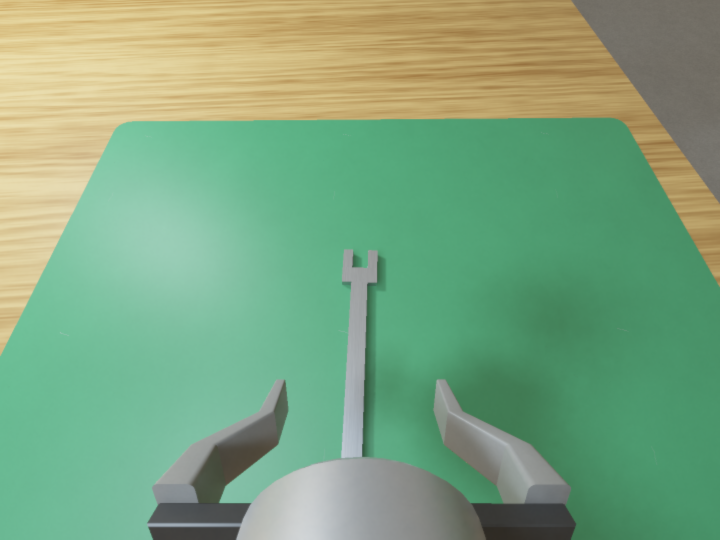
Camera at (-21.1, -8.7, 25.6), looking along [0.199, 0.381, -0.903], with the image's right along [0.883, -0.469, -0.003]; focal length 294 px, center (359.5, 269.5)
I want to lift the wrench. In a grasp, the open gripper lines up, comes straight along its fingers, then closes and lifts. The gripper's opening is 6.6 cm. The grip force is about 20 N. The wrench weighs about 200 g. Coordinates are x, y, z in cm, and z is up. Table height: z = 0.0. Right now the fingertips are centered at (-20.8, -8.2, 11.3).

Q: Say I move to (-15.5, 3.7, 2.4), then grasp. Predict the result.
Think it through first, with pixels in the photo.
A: Open fingertips: (315, 244) and (387, 244)
Their height above the table: 2.4 cm
Way in: clear.
Between the pads: nothing. They close 1.2 cm to the side of it.
Answer: The fingers miss it, and close on air.

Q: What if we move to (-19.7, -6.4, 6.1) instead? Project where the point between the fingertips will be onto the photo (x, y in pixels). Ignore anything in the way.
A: (363, 363)

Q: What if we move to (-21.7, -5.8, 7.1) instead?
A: (329, 368)
